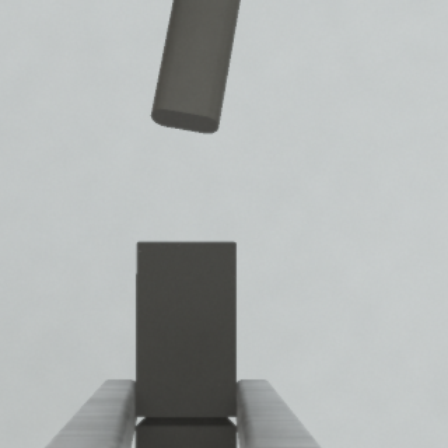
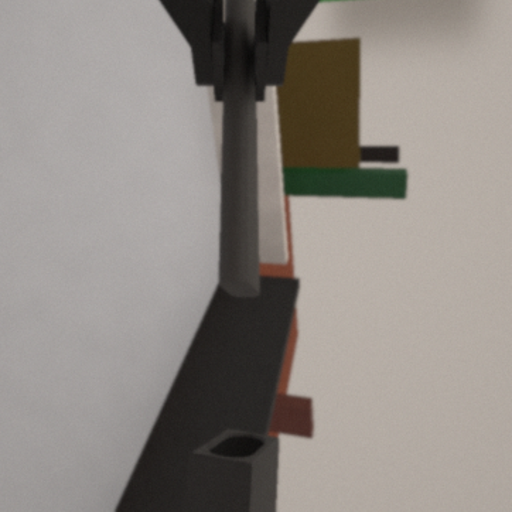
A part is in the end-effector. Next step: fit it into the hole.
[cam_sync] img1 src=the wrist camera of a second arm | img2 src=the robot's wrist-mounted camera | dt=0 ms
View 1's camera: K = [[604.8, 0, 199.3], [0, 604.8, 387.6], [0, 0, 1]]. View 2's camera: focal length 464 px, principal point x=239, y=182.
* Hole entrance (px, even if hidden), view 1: x=186, y=249
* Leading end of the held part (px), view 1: x=184, y=121
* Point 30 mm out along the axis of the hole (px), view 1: x=187, y=112
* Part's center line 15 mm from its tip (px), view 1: x=195, y=61
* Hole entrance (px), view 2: x=238, y=444
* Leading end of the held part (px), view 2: x=239, y=289
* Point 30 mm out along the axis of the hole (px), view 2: x=248, y=284
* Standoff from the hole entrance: 29 mm
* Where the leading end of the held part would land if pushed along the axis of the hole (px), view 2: x=228, y=443
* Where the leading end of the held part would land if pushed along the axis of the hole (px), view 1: x=184, y=251
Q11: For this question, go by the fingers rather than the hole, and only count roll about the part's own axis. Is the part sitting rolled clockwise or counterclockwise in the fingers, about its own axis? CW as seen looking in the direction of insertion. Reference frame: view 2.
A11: Clockwise
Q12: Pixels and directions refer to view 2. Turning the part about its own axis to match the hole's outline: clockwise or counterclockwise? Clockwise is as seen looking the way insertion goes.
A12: Clockwise
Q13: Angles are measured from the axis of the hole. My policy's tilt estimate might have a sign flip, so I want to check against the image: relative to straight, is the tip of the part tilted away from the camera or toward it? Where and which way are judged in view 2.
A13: The tip is tilted toward the camera.
